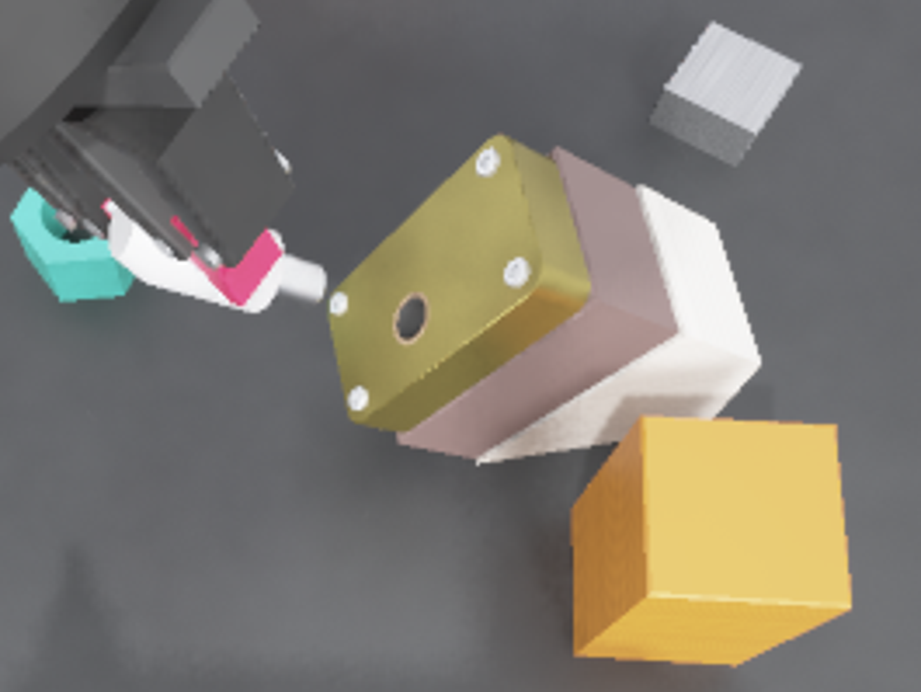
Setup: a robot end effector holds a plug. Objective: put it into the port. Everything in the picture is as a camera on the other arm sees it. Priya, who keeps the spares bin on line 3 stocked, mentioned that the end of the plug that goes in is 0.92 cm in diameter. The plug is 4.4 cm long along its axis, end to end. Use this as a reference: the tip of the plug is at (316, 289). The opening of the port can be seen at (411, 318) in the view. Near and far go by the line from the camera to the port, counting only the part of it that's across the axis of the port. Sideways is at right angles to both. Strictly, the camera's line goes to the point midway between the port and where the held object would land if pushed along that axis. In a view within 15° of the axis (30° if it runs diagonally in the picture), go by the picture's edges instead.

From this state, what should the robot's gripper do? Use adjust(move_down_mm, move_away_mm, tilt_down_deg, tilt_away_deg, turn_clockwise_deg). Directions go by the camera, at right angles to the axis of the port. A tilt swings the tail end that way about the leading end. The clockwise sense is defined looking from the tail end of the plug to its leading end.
adjust(0.0, 0.0, 0, 0, 0)
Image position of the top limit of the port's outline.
(418, 297)
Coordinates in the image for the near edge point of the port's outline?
(424, 322)
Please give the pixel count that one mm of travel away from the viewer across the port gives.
2.9
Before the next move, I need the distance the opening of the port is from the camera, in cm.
22.1 cm
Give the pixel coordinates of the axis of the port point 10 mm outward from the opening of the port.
(378, 308)
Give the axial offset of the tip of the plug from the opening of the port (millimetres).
27.3 mm
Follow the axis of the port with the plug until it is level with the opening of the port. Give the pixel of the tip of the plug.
(411, 318)
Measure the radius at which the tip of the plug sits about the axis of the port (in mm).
0.0 mm
